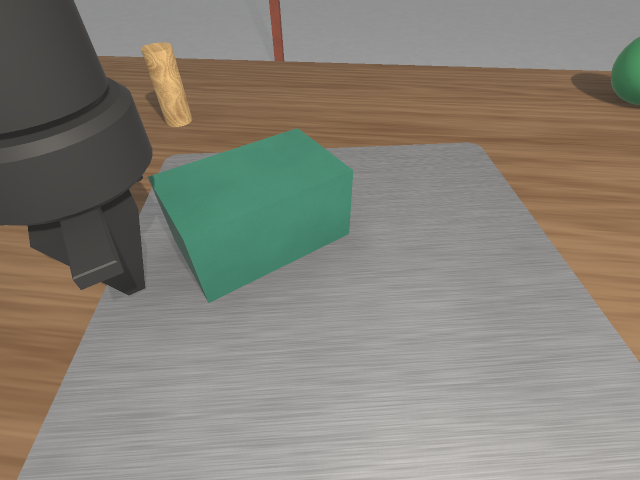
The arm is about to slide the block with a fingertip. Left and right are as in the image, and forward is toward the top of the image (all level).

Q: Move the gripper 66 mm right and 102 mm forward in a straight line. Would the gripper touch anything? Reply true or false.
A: true
